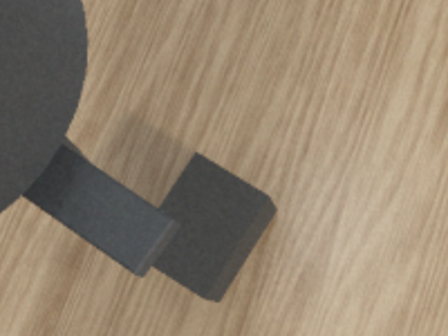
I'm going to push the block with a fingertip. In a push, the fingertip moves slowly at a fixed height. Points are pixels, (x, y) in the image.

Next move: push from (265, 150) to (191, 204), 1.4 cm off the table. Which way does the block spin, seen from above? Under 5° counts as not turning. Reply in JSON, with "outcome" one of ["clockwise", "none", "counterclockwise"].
{"outcome": "counterclockwise"}
